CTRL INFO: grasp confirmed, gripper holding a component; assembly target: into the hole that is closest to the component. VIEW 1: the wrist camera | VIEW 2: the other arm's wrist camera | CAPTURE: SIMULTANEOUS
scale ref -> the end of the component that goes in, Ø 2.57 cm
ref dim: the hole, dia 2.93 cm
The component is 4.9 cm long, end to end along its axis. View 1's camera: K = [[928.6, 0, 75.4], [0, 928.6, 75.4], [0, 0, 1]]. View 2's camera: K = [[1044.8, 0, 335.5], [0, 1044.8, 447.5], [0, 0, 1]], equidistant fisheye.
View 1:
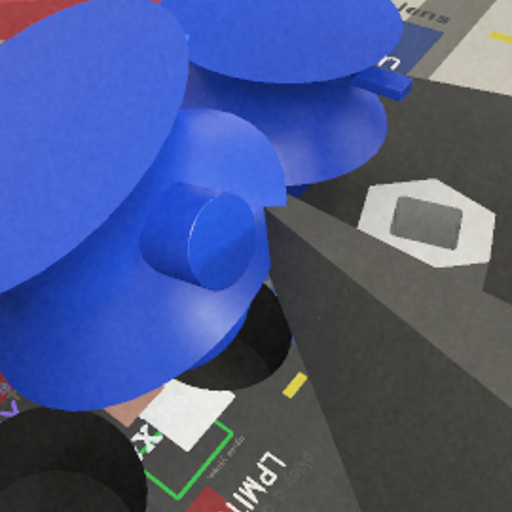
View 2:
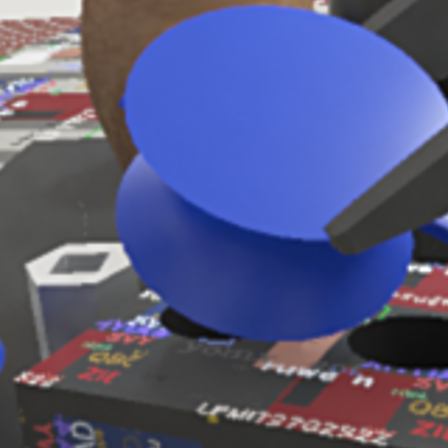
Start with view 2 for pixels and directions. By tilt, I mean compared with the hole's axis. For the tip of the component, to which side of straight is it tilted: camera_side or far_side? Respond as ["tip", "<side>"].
["tip", "far_side"]
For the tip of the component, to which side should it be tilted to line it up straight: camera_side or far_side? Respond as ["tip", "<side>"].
["tip", "camera_side"]
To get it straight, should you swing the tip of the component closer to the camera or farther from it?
closer
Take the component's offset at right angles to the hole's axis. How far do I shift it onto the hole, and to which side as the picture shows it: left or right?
5.4 mm to the left
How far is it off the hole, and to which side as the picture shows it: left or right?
5.4 mm to the right
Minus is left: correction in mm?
-5.4 mm
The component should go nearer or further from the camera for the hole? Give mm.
Further, 4.0 mm.
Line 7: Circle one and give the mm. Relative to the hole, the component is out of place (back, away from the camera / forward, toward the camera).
Forward, toward the camera, 4.0 mm
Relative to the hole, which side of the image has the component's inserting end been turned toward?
Left
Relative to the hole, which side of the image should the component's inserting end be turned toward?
Right
